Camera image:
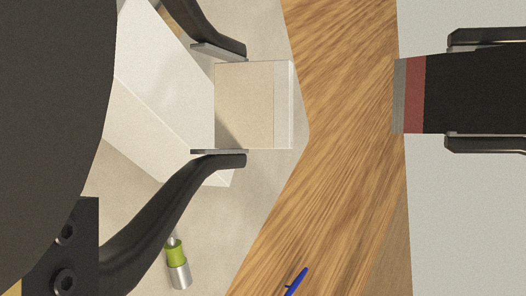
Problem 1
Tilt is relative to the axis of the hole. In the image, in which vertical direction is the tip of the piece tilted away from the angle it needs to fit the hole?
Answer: Down

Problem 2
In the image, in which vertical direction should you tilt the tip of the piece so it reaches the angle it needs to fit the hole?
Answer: Up

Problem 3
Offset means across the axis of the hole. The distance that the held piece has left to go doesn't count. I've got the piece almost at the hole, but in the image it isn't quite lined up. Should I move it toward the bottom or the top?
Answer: bottom

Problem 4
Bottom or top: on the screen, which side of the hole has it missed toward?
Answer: top

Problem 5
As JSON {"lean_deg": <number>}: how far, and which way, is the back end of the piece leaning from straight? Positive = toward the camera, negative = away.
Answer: {"lean_deg": 35}

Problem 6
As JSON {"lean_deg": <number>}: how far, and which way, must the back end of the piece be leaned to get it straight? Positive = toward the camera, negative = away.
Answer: {"lean_deg": -35}

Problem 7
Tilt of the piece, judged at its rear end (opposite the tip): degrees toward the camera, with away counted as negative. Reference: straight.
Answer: 35°

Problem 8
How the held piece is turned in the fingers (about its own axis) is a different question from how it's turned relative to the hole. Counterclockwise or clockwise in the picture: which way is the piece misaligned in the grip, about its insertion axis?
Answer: clockwise

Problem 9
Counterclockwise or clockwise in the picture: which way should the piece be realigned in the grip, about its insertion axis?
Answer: counterclockwise

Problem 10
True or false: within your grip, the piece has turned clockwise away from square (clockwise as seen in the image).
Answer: True
